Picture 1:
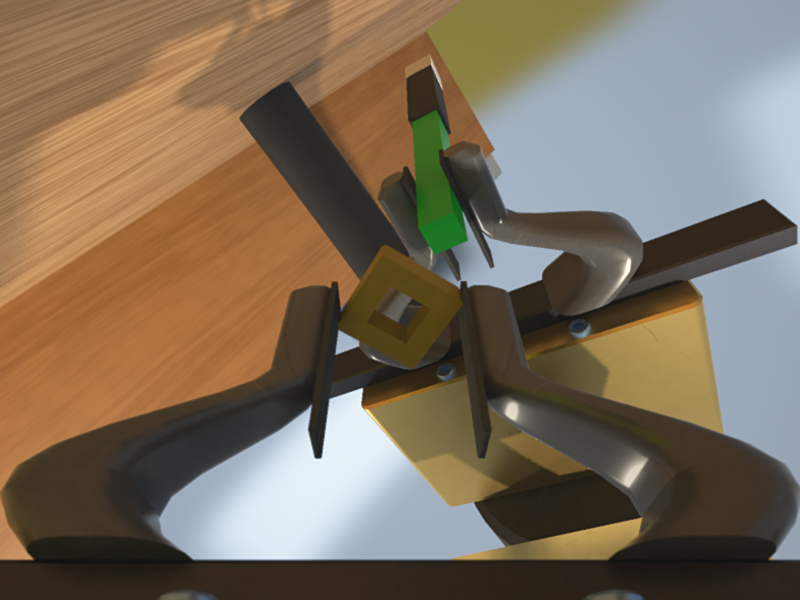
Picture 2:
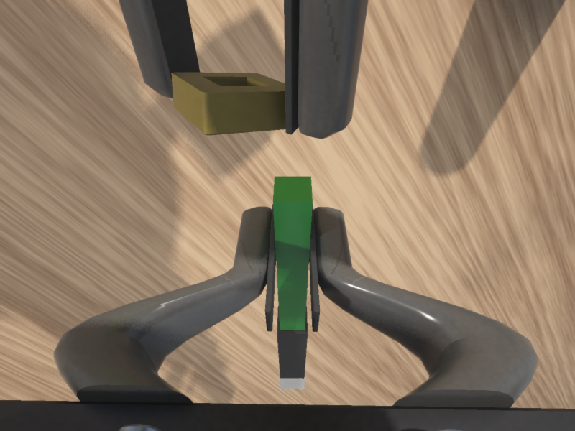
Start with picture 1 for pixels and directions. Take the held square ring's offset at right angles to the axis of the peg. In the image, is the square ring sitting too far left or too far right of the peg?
Left

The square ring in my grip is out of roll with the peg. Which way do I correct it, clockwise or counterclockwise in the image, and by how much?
Clockwise, by 31°.

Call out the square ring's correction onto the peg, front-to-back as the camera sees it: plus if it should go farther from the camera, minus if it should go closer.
-3 mm

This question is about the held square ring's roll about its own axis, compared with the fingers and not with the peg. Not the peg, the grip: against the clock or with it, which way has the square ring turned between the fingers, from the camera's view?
with

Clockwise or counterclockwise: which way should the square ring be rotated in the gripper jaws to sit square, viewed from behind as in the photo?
Counterclockwise

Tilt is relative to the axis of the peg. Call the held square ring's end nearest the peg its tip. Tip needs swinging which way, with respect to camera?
Toward the camera.
